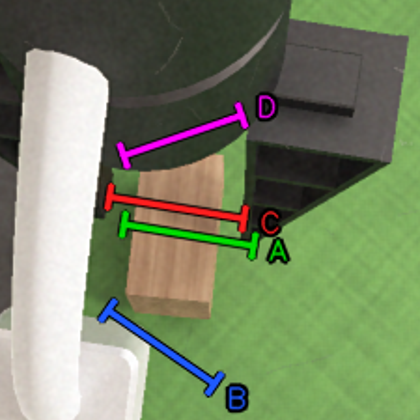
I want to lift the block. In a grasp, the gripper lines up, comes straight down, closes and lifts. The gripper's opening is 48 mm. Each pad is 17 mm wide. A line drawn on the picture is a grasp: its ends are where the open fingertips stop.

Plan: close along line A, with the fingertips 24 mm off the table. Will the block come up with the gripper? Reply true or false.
true
